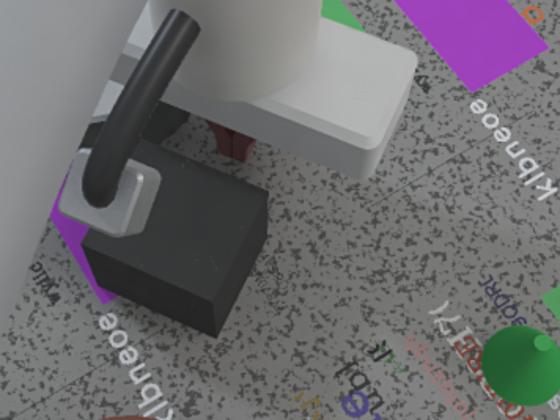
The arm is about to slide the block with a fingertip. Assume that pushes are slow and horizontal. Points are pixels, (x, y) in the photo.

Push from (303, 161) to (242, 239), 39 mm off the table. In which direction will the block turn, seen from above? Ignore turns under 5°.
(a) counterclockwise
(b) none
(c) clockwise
c
